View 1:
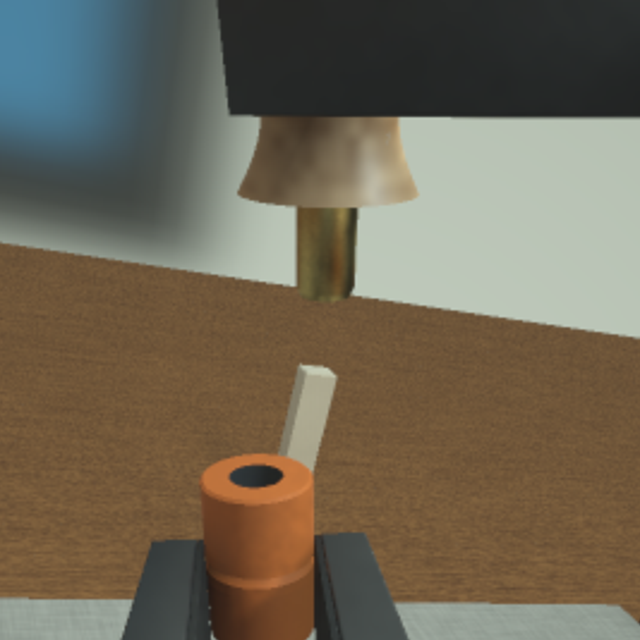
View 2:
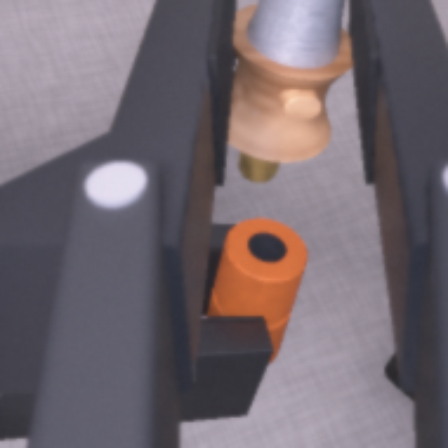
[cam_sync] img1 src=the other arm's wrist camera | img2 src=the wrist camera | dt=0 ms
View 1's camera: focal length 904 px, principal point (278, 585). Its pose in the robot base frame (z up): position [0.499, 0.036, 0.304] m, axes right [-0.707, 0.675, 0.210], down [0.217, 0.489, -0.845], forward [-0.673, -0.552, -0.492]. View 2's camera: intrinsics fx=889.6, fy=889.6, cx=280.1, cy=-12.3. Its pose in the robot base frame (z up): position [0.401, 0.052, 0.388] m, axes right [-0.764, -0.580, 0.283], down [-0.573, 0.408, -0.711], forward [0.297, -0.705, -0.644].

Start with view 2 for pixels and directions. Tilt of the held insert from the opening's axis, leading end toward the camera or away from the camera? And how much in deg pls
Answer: away, 1°
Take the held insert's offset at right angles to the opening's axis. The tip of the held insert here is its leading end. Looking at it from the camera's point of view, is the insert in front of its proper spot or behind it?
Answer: front
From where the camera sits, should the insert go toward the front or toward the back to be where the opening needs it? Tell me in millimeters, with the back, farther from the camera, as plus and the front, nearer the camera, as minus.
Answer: +11 mm
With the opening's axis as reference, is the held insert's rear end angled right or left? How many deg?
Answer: right, 1°
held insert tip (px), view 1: (324, 295)
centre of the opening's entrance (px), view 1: (256, 475)
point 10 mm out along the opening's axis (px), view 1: (252, 399)
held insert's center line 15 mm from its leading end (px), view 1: (329, 133)
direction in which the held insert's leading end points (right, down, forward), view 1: [0.00, 0.85, 0.53]
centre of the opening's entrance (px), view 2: (267, 247)
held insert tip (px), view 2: (256, 170)
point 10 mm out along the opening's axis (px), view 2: (279, 203)
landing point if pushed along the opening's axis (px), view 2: (226, 286)
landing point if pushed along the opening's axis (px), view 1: (324, 505)
